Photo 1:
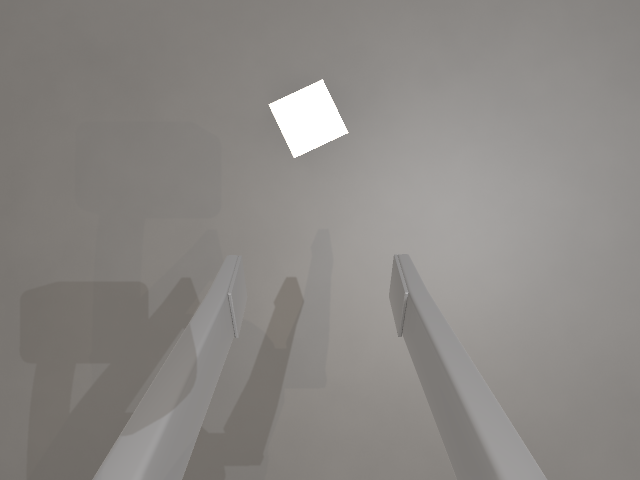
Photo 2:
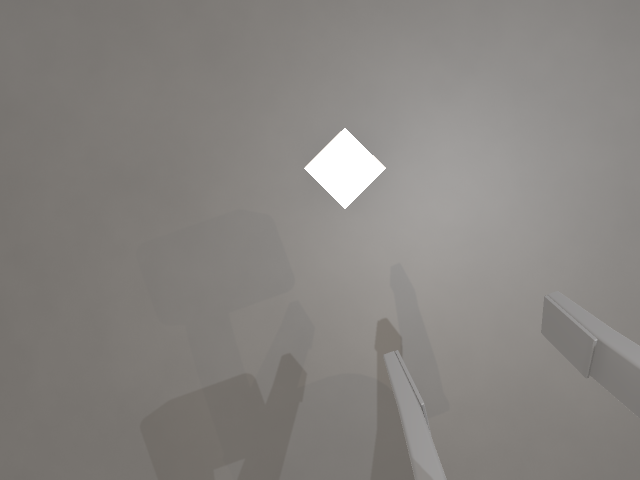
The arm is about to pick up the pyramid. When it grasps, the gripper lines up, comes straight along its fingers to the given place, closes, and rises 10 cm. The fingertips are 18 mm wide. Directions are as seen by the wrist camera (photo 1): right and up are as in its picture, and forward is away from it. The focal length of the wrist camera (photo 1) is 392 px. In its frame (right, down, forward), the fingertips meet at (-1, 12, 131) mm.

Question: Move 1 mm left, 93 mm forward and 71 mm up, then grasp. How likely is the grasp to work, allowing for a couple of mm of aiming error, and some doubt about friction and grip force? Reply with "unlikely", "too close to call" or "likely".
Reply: too close to call

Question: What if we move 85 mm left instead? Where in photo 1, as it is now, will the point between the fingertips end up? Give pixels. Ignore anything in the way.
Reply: (63, 276)

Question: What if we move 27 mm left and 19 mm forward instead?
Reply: (248, 271)

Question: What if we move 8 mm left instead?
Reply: (294, 276)

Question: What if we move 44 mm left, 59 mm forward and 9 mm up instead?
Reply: (228, 246)

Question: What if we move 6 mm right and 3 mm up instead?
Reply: (334, 268)

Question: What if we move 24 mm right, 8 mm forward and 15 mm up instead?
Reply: (386, 231)
